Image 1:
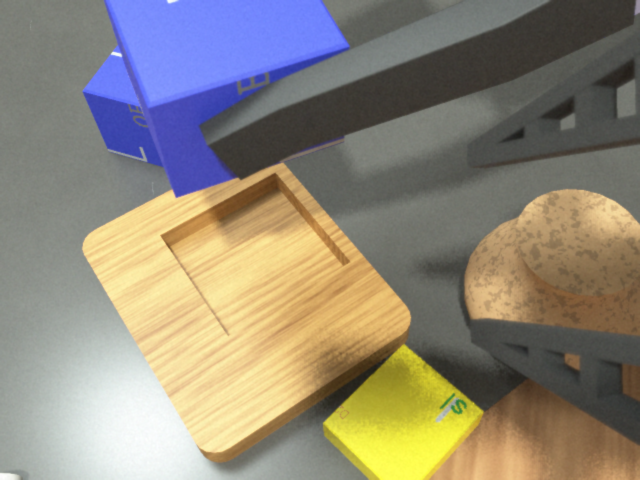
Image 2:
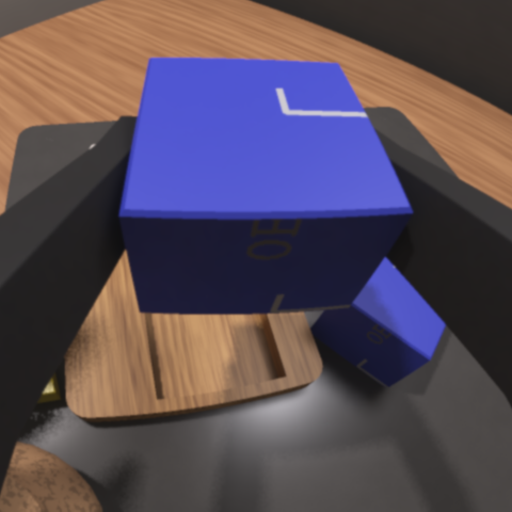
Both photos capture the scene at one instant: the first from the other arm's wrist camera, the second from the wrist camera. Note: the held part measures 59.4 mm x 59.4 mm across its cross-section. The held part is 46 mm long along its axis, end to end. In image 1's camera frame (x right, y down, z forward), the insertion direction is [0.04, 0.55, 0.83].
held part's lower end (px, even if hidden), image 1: (232, 107)
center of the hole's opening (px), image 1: (253, 248)
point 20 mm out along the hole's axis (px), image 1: (247, 223)
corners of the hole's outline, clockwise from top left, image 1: (159, 235), (275, 172), (350, 261), (228, 336)
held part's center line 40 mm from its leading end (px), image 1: (219, 19)
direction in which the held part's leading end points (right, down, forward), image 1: [-0.01, 0.50, 0.87]
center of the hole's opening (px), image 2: (210, 332)
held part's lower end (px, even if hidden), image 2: (241, 231)
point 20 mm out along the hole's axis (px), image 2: (216, 316)
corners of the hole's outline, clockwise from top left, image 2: (140, 286), (253, 272), (286, 376), (156, 399)
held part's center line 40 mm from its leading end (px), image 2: (257, 136)
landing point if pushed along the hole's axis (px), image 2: (206, 337)
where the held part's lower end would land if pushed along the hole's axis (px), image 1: (261, 249)
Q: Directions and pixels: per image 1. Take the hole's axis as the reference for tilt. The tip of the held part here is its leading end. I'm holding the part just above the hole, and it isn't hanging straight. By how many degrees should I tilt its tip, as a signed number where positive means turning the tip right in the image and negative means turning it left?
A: 2°
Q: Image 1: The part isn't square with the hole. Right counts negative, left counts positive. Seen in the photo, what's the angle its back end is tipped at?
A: -2°
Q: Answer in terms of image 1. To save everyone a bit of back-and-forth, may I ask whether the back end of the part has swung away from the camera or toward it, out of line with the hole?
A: Toward
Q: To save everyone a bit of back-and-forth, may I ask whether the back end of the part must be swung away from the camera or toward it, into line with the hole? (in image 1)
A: Away
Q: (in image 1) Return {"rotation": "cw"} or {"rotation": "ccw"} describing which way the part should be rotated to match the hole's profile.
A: {"rotation": "ccw"}
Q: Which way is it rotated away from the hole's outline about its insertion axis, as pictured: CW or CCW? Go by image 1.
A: CW
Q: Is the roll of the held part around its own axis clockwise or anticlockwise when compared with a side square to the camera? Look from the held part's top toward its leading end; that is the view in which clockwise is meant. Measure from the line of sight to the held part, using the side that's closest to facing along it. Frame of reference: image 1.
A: anticlockwise
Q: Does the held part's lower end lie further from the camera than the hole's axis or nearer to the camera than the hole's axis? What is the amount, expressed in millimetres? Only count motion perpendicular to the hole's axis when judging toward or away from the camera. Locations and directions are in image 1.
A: nearer, 1.8 mm
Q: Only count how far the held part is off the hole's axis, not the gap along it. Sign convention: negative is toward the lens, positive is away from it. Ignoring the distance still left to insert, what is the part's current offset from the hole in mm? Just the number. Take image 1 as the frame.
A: -1.8
